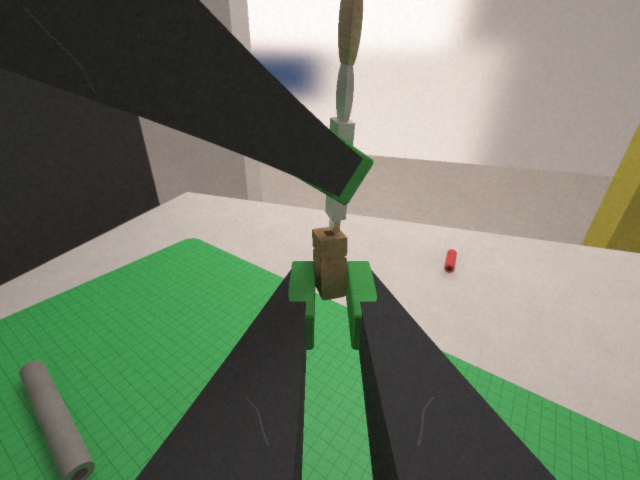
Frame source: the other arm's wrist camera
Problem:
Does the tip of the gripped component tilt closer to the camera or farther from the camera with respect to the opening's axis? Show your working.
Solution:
If it were straight, the gripped component would be seen about 68° from end-on
It's seen about 55° from end-on
Its back end leans 68 - 55 = 13° closer to the camera, so its tip points farther from the camera
Answer: Farther
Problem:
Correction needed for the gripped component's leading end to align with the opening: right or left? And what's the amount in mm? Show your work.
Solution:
Tip at (334, 229), opening at (328, 233)
Gap along the axis ≈ 1.1 mm
Pushed straight in, it lands at (334, 232)
Its miss has a component of 5.3 px right
Scale that way ≈ 2.91 px/mm
Offset = 5.3 / 2.91 = 1.8 mm
Answer: 1.8 mm left
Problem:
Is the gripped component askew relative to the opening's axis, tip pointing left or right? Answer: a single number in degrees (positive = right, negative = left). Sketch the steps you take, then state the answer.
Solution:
Tip at (334, 229)
50 mm back along its center line: (346, 64)
If it were straight, that would be at (331, 63)
The difference has a component of 13.7 px right
At about 3.79 px/mm, that's 13.7 / 3.79 = 3.6 mm
Its back end leans asin(3.6 / 50) = 4° that way, so its tip points left
Answer: -4
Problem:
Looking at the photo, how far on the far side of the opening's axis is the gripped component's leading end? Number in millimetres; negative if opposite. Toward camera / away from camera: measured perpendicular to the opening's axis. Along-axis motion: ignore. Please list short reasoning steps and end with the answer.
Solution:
Tip at (334, 229), opening at (328, 233)
Gap along the axis ≈ 1.1 mm
Pushed straight in, it lands at (334, 232)
Its miss has a component of 0.6 px farther from the camera
Scale that way ≈ 1.1 px/mm
Offset = 0.6 / 1.1 = 0.5 mm
Answer: 0.5
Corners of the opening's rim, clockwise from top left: (322, 231), (330, 230), (335, 235), (326, 236)
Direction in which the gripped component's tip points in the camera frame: [-0.03, 0.80, 0.60]
